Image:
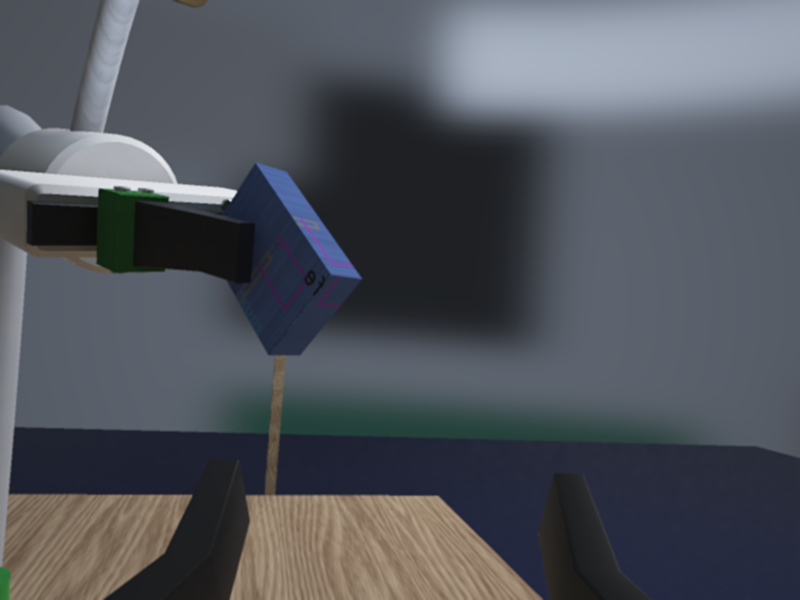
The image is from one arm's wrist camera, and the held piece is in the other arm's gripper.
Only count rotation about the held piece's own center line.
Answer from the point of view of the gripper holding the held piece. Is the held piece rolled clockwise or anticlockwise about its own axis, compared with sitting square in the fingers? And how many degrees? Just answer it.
Anticlockwise, 10°
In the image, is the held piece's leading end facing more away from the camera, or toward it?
Toward
